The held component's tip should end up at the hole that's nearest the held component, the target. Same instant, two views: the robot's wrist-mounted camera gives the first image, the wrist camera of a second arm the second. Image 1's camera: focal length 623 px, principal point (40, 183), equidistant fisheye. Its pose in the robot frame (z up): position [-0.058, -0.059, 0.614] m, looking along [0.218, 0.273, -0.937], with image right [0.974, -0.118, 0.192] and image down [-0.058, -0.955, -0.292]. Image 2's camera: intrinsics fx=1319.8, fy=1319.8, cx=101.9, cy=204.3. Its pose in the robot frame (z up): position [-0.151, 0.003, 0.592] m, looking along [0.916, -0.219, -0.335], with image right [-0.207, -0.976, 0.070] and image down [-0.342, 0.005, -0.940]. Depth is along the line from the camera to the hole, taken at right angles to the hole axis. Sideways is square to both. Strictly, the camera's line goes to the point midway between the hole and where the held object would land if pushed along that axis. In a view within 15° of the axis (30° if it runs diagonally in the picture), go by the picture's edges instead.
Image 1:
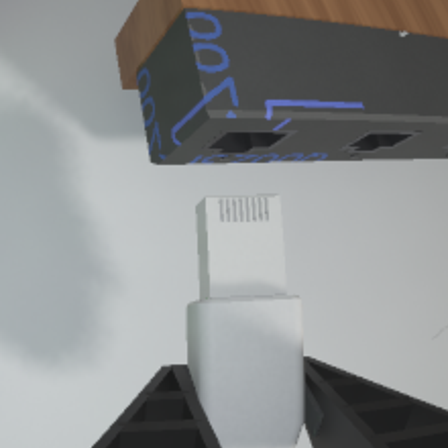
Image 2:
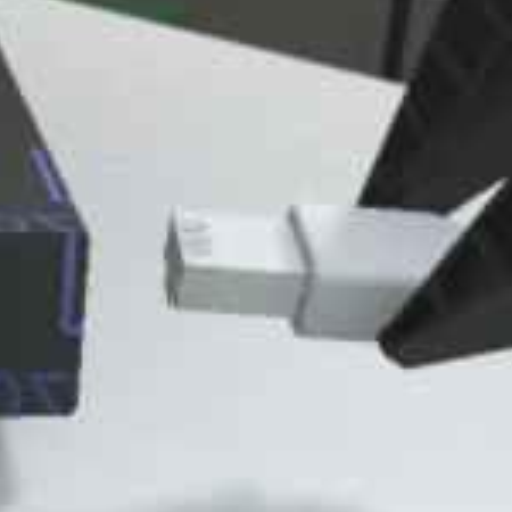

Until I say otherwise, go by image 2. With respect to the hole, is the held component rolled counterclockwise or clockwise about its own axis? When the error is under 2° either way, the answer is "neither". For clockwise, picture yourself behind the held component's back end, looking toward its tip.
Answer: Counterclockwise
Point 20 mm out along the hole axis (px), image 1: (270, 258)

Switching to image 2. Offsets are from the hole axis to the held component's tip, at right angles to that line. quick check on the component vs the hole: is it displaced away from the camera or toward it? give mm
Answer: toward the camera, 8.5 mm

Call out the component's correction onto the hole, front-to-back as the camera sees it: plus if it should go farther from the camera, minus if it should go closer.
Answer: +8.5 mm
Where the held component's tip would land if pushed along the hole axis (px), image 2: (80, 259)
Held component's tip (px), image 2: (172, 259)
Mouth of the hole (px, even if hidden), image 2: (68, 272)
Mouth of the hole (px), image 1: (248, 140)
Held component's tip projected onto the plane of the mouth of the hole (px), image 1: (224, 129)

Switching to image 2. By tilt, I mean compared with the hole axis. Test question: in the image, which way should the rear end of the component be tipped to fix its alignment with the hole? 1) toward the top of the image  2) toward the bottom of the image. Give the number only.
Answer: 1
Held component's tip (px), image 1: (237, 199)
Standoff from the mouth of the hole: 11.3 mm
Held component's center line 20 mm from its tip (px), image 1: (243, 333)
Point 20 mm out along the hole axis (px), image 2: (222, 271)

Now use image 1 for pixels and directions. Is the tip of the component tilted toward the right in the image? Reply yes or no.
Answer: yes

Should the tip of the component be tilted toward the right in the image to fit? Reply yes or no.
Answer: no

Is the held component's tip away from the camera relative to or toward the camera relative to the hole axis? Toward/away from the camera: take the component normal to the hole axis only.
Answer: Toward

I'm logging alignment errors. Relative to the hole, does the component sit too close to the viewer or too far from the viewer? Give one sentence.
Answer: It sits too close to the viewer.
